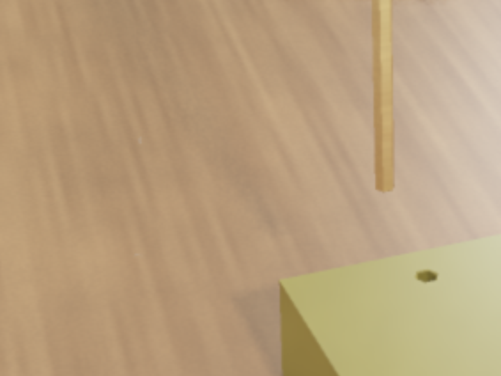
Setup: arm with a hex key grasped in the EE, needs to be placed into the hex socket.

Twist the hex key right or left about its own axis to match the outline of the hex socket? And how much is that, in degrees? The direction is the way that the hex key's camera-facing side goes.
Can't tell exactly from this view: probably between 6 deg left and 33 deg right. A closer look or another angle would help.

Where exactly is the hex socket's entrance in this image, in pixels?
(426, 275)

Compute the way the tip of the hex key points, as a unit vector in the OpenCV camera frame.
[0.00, 0.90, 0.44]

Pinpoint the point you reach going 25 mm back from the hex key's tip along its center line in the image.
(382, 25)

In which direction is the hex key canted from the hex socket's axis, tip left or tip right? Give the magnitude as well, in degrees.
right, 1 deg

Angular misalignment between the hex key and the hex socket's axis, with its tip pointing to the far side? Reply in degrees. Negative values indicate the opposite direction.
-4

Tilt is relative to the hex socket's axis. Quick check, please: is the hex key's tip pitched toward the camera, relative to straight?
Yes

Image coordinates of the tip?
(384, 188)

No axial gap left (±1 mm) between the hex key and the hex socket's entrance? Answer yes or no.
no

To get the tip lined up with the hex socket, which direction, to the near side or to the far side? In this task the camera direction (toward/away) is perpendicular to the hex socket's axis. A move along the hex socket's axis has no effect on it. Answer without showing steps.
far side

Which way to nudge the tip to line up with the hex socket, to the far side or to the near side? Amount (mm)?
far side, 3.1 mm

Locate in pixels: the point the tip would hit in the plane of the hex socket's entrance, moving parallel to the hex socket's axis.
(384, 286)

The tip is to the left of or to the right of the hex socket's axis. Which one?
left

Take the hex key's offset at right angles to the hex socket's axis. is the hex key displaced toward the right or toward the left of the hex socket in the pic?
toward the left

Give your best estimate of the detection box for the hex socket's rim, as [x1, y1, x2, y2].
[416, 270, 436, 281]

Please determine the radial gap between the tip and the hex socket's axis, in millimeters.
7.1 mm
